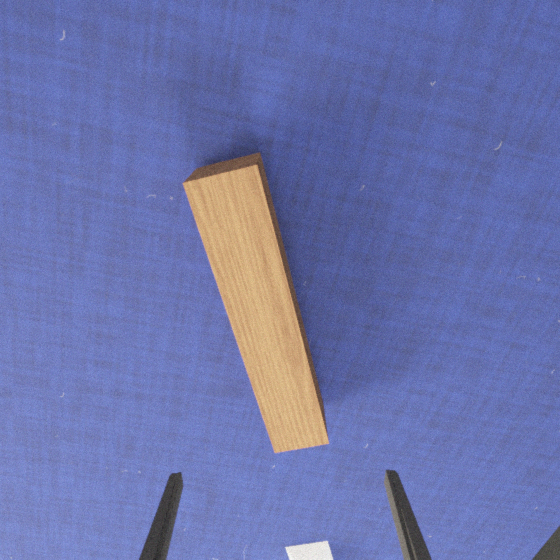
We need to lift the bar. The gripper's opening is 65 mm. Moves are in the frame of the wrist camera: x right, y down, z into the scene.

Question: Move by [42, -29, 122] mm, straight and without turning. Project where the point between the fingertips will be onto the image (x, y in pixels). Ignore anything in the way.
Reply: [349, 336]

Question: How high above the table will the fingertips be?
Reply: -16 mm

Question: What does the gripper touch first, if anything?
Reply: The bar

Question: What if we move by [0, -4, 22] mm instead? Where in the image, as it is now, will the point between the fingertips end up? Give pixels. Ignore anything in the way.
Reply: [283, 439]

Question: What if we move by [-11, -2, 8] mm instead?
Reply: [250, 459]

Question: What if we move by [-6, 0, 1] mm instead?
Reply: [264, 476]

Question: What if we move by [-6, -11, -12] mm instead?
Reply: [263, 459]
